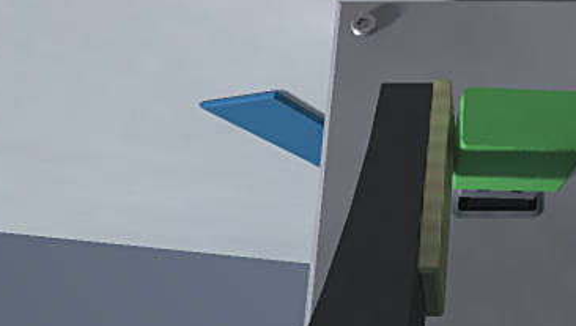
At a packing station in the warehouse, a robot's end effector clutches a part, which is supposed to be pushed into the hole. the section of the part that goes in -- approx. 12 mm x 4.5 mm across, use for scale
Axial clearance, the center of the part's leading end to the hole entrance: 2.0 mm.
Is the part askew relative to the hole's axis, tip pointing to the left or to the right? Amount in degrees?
Left, 7°
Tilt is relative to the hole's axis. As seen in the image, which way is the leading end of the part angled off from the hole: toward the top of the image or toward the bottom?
top
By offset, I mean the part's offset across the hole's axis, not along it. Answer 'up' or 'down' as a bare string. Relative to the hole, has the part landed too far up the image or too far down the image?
up
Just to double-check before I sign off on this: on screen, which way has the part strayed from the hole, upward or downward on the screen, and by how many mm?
Upward, 1.3 mm
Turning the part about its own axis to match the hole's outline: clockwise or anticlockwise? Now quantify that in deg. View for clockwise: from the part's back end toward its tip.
0°
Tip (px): [497, 183]
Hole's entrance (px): [497, 195]
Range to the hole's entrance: 14.6 cm
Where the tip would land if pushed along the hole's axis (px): [497, 187]
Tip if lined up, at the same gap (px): [497, 192]
